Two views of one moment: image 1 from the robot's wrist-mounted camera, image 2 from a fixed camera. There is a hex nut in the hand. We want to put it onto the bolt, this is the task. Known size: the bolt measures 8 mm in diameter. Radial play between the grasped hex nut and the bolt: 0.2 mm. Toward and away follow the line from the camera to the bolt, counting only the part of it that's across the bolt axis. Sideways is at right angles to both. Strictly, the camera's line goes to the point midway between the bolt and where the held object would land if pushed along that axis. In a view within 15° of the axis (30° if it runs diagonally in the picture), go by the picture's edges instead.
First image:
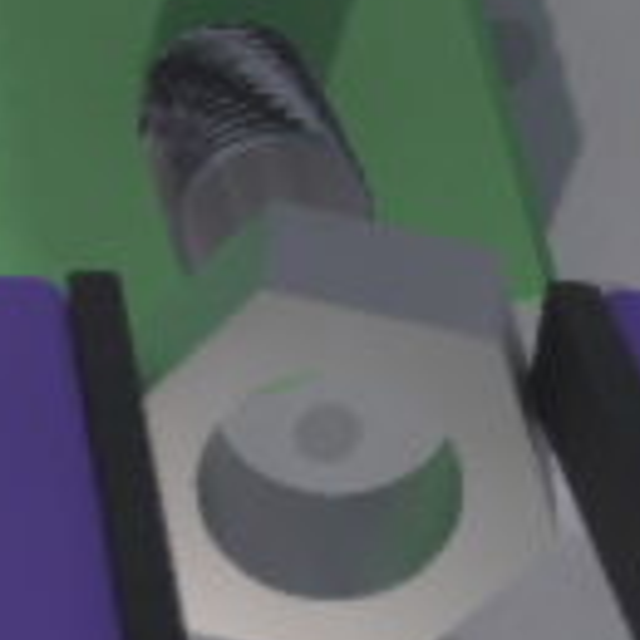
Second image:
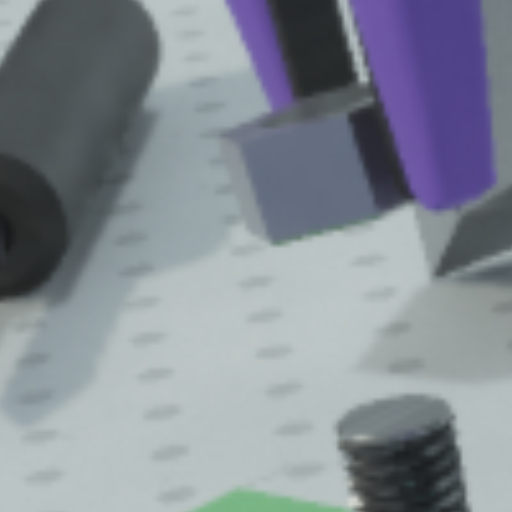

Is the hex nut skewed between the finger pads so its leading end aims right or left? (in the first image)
Right
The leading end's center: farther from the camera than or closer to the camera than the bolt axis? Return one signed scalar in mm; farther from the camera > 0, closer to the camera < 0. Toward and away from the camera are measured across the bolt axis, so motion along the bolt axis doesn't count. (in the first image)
+0.1
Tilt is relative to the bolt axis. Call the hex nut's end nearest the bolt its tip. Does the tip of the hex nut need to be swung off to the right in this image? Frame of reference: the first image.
No.
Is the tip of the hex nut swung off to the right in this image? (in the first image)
Yes.
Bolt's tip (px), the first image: [274, 231]
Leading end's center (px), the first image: [333, 387]
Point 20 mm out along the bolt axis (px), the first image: [363, 465]
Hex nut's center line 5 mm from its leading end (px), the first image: [329, 461]
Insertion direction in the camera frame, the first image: [-0.01, -0.46, 0.89]
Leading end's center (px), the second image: [354, 209]
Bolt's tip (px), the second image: [393, 415]
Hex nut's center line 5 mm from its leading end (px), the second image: [330, 134]
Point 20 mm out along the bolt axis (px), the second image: [338, 117]
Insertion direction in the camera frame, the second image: [0.14, 0.89, 0.43]
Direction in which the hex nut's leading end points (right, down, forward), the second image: [0.29, 0.91, 0.31]
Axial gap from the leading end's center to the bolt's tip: 13.9 mm
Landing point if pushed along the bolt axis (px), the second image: [392, 415]
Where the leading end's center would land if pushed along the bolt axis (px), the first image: [274, 232]
